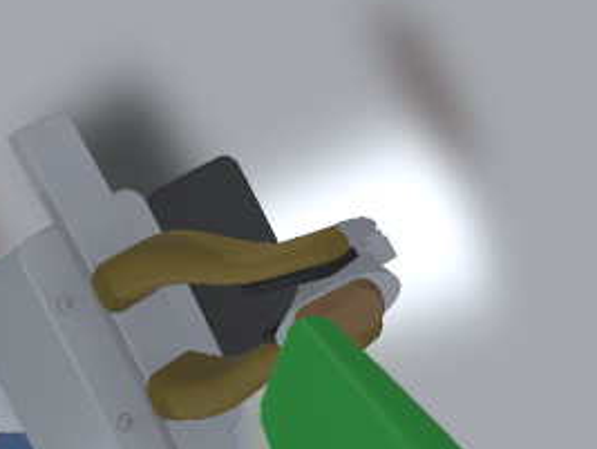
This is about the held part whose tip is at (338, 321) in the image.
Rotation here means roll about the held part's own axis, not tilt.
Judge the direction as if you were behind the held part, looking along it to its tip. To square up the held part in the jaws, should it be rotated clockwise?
No

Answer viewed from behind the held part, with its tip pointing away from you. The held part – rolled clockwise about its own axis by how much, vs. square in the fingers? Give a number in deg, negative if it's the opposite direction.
4

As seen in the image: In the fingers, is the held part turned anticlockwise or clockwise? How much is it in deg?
4° anticlockwise

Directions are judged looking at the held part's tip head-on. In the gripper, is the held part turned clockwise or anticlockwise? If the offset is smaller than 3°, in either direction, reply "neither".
Anticlockwise
